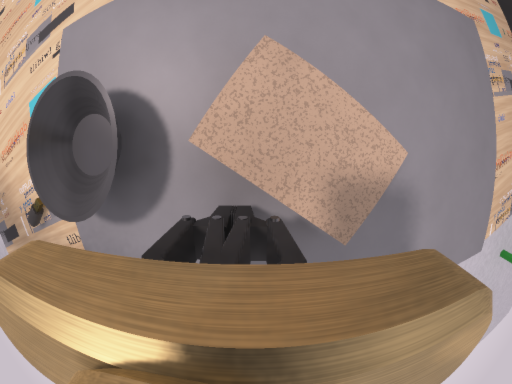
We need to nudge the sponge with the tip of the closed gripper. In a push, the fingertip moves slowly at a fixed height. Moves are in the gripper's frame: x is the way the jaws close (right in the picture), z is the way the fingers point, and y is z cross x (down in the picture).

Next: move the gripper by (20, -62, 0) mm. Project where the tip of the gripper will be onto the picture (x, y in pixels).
(269, 118)

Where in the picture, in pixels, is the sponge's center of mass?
(305, 143)

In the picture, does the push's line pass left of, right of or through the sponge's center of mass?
Left of it

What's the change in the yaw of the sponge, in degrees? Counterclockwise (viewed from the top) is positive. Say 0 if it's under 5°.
-32
